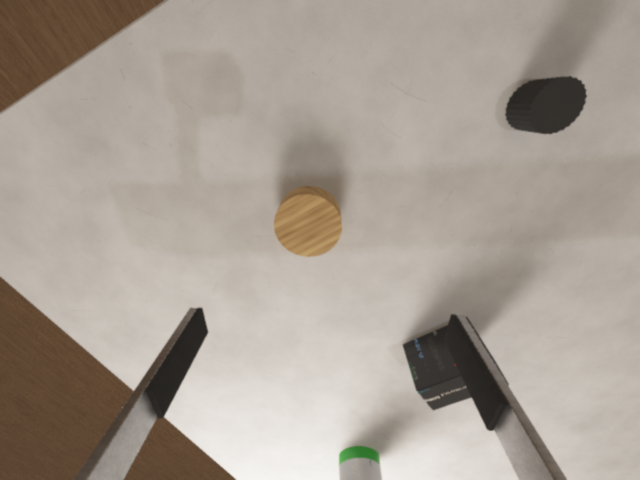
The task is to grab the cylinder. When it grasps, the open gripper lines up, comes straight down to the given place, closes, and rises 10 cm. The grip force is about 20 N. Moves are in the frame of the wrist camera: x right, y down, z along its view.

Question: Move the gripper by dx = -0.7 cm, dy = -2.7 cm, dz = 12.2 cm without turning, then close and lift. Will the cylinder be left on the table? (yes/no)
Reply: yes

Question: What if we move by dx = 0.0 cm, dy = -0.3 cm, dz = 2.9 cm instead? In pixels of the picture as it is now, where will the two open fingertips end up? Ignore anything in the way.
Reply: (229, 297) and (420, 302)

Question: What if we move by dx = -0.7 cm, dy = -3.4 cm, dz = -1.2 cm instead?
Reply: (174, 239) and (444, 245)

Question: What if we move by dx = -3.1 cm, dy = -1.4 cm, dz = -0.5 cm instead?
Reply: (121, 288) and (372, 294)

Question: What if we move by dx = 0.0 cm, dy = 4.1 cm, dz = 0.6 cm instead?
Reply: (211, 407) and (440, 415)

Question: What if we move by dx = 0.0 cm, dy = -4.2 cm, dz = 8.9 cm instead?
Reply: (256, 228) and (390, 231)

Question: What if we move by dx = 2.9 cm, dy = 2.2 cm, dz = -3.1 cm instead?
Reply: (257, 423) and (593, 436)

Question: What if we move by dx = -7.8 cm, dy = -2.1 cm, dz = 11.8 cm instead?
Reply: (173, 254) and (289, 256)
